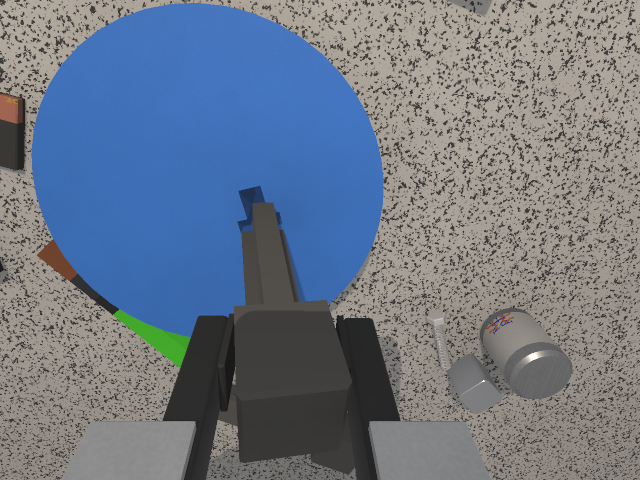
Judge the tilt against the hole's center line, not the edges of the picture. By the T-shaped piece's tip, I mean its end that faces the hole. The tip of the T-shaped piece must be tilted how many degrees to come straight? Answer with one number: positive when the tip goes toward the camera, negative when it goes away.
-6°
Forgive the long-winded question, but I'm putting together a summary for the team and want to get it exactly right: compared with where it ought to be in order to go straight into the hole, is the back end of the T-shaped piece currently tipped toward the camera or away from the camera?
Away
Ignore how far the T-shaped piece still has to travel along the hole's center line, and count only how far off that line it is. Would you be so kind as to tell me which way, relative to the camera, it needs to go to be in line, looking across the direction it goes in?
Toward the camera
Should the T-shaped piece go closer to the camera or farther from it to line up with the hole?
Closer
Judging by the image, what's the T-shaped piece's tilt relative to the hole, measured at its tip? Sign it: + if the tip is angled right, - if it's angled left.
-11°
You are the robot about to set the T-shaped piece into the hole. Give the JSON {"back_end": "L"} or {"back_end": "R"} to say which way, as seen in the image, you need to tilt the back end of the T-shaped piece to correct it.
{"back_end": "L"}
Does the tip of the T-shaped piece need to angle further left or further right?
Further right
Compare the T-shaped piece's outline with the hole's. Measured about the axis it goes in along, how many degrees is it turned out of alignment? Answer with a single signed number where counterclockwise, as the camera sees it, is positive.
-16 degrees
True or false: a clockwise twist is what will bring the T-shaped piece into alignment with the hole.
False
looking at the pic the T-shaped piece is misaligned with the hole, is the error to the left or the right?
to the right
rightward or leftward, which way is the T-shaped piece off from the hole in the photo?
rightward
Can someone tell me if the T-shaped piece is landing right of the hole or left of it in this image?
It's landing right of it.
